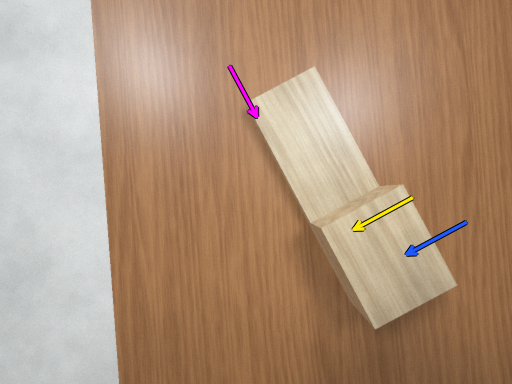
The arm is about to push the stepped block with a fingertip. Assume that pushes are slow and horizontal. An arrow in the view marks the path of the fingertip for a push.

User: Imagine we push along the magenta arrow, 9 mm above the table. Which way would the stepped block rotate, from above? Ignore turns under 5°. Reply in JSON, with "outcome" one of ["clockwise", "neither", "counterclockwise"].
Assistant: {"outcome": "neither"}
